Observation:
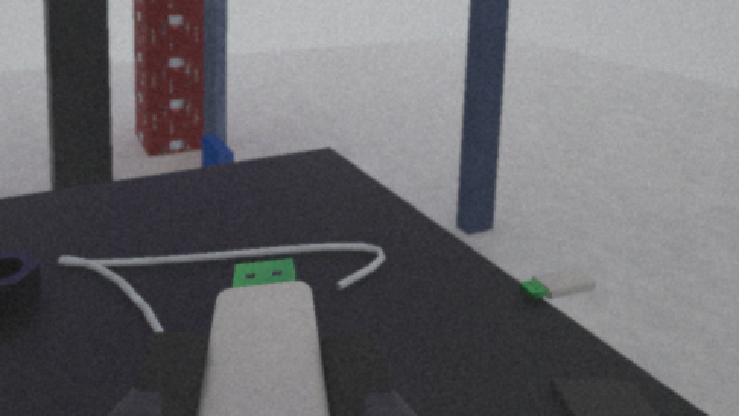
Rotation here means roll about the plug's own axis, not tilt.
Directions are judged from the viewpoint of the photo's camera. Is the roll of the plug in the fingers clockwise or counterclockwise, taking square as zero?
Counterclockwise
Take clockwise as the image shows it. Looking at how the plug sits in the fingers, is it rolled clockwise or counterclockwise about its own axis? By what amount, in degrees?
7° counterclockwise
